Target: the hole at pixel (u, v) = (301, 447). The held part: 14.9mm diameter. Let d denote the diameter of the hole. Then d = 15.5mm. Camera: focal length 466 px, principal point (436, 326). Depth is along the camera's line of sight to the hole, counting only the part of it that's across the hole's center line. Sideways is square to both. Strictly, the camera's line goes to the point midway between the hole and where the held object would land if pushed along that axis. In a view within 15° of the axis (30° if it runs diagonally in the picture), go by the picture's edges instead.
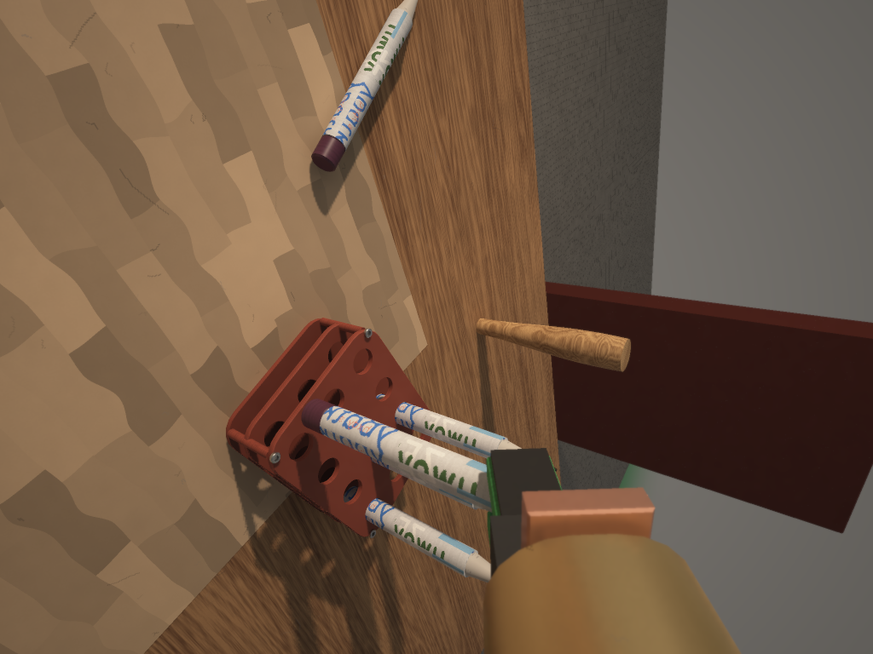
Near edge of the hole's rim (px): (291, 442)
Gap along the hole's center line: 10.9 mm
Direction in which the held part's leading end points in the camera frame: [-0.80, -0.17, 0.58]
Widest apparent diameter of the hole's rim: 32 px
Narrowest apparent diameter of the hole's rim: 21 px
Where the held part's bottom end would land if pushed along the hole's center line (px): (298, 406)
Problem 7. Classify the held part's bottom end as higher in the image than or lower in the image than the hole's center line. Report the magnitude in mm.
17.4 mm higher
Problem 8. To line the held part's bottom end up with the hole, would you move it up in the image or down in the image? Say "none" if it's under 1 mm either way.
Down
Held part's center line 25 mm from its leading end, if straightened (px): (347, 427)
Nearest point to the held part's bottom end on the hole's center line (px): (314, 454)
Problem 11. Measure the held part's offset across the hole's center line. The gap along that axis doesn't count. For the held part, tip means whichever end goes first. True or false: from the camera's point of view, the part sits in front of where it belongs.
True
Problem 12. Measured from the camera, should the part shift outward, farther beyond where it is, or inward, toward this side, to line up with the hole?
Outward
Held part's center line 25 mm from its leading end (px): (347, 427)
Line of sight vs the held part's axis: 44 deg
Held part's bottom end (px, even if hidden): (312, 412)
